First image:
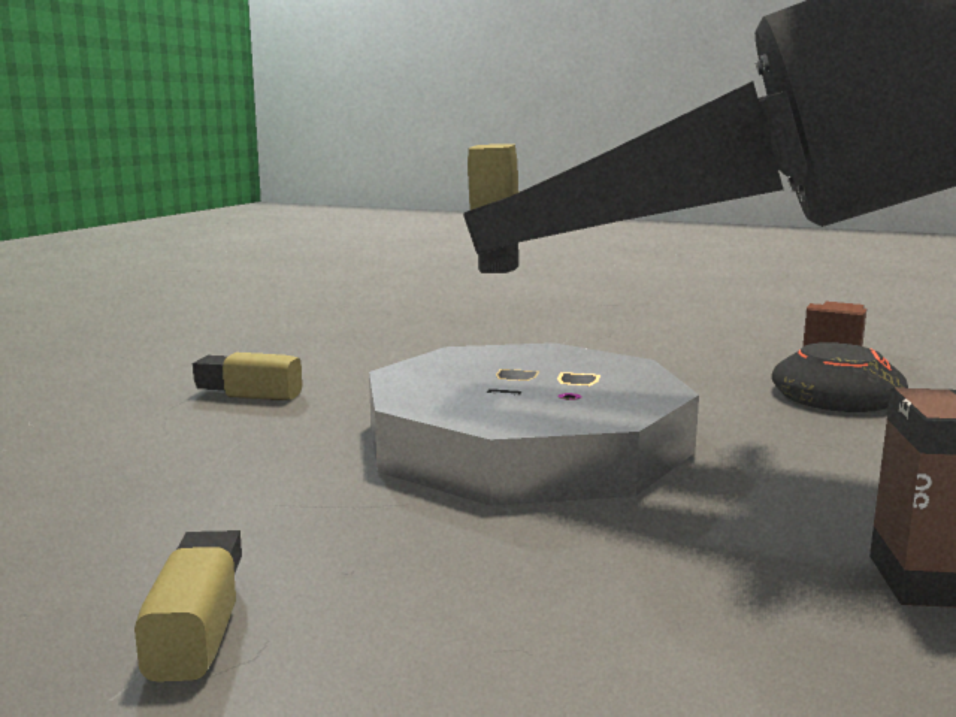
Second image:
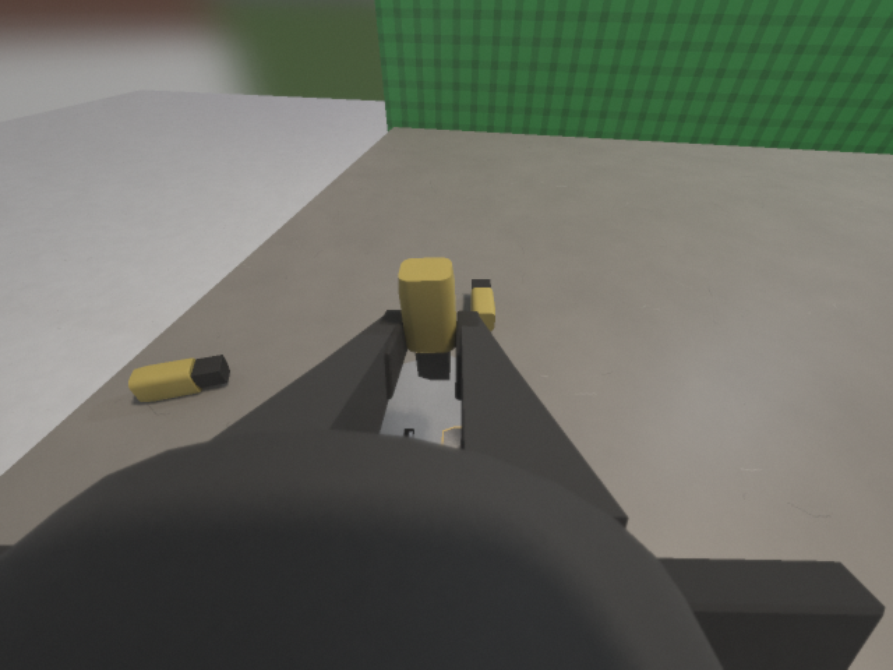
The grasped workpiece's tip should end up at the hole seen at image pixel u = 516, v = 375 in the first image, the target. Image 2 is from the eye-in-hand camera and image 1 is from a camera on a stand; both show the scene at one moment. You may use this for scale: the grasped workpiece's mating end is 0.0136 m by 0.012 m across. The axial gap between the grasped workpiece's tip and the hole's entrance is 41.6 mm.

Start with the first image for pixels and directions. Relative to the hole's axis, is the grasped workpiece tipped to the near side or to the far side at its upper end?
near side
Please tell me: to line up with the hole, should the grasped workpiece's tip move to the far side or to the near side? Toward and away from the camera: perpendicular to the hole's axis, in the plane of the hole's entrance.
far side
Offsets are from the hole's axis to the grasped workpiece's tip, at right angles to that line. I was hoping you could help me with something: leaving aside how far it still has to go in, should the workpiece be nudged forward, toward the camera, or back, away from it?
back
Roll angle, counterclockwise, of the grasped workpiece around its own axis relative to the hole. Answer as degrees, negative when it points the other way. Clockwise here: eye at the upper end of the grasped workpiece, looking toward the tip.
0
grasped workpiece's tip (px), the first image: (497, 269)
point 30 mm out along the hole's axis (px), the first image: (517, 297)
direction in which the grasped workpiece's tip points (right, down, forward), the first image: [0.05, 0.95, 0.30]
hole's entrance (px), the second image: (457, 441)
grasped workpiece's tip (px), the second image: (434, 367)
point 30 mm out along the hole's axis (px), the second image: (458, 398)
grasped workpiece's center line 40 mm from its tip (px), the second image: (426, 278)
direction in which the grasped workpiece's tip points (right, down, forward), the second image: [0.03, 0.78, 0.63]
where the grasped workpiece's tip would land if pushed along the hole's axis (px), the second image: (437, 430)
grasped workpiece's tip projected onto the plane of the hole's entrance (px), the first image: (496, 380)
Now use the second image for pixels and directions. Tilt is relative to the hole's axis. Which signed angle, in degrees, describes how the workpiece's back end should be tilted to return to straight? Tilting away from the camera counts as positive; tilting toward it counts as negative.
-3°
